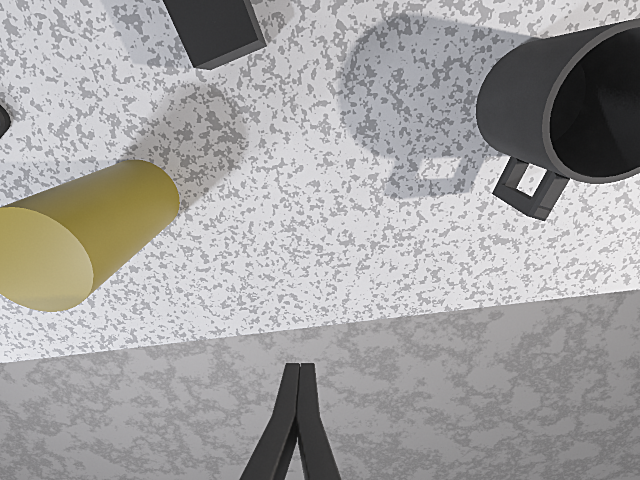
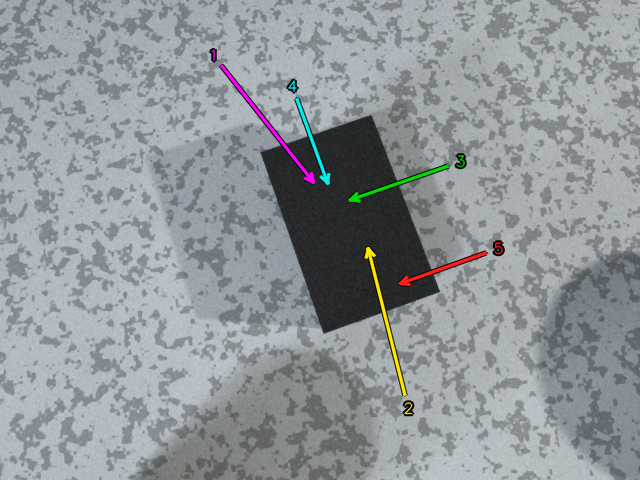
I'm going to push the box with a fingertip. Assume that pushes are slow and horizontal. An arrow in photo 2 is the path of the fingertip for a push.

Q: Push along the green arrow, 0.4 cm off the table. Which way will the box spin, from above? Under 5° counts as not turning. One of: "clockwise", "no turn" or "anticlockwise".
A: anticlockwise
